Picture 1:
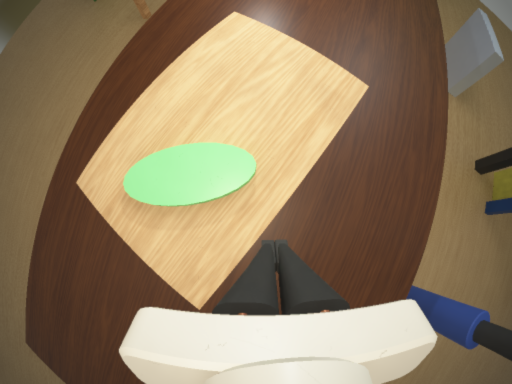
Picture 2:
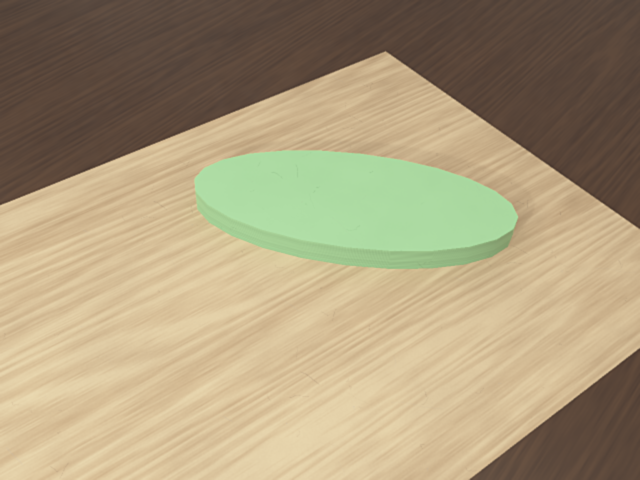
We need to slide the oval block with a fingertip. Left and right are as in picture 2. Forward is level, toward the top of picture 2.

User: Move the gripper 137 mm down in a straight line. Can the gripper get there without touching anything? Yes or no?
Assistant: Yes
